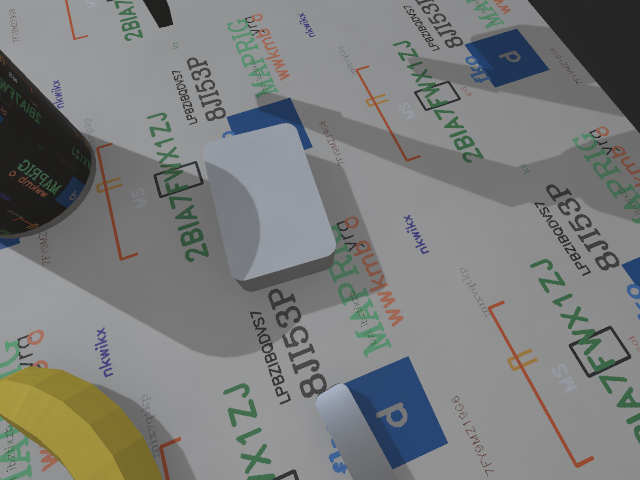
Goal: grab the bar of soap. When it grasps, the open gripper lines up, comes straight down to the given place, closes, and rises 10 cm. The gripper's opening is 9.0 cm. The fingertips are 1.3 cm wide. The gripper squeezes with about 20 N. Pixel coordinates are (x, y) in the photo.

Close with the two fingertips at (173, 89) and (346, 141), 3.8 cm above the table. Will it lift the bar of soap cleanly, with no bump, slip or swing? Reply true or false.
false
